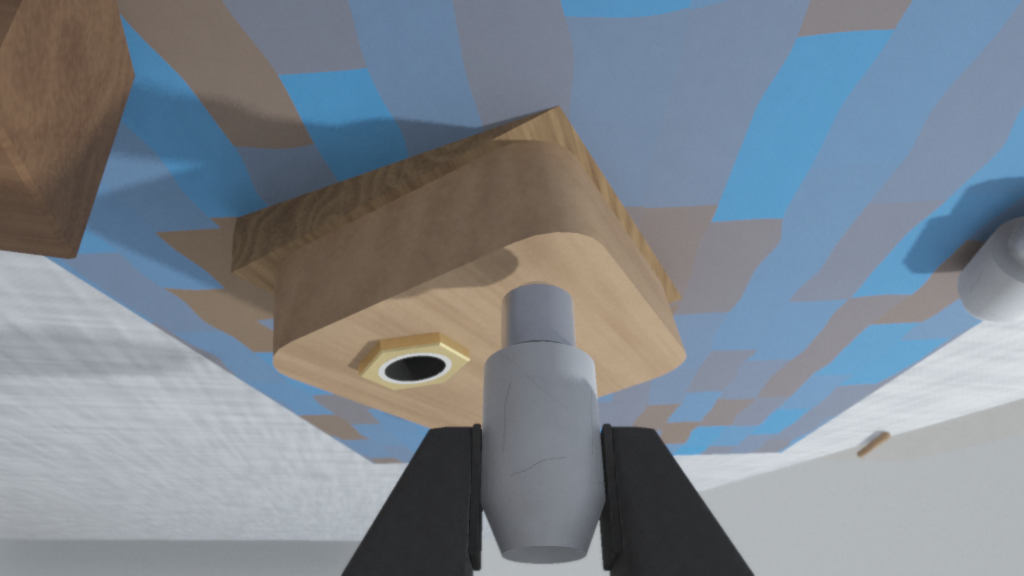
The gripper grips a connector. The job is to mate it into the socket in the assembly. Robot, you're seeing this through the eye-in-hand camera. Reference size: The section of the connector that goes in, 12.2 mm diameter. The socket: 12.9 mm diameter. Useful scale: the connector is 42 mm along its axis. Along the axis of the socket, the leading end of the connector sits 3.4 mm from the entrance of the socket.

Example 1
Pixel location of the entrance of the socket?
(415, 368)
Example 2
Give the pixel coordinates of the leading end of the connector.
(537, 295)
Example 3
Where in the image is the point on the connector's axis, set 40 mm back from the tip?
(543, 541)
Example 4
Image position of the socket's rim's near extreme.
(410, 356)
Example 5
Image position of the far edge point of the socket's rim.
(419, 380)
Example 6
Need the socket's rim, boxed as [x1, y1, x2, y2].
[384, 355, 445, 381]
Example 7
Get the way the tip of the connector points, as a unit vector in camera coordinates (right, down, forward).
[0.00, -0.83, 0.56]
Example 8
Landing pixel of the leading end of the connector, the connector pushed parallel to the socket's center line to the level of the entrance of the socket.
(533, 278)
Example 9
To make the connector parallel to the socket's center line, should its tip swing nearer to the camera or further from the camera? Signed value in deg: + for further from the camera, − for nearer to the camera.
-4
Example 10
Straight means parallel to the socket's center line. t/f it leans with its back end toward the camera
true
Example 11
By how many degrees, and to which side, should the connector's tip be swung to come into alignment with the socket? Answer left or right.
10 degrees, left
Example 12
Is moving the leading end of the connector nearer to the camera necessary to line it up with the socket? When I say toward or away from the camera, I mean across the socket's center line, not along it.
No
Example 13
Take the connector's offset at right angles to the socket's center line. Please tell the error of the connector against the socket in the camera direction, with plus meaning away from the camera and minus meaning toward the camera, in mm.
-29 mm
